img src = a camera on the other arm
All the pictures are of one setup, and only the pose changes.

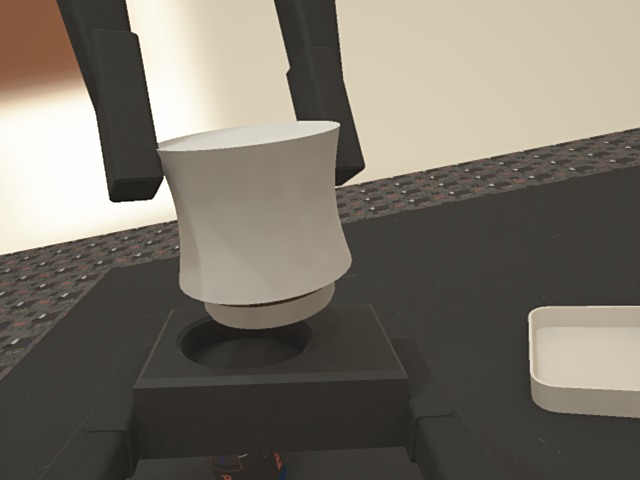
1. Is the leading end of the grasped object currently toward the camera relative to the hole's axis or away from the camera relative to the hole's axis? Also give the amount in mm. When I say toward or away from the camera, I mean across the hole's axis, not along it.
Toward, 4.1 mm
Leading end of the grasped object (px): [271, 298]

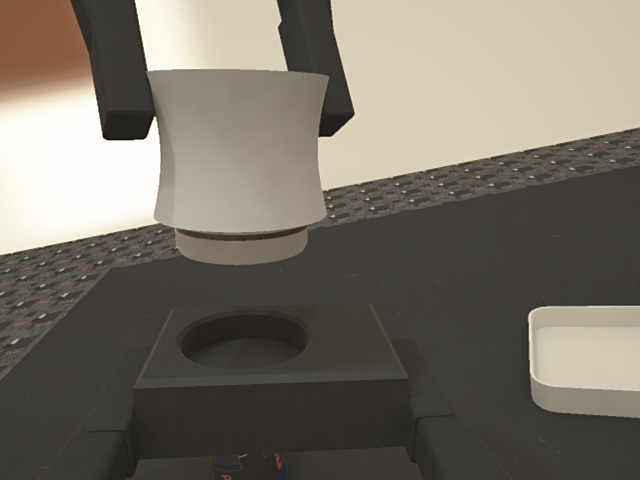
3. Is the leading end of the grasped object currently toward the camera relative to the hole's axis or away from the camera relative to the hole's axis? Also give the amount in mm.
0.0 mm
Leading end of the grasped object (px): [243, 246]
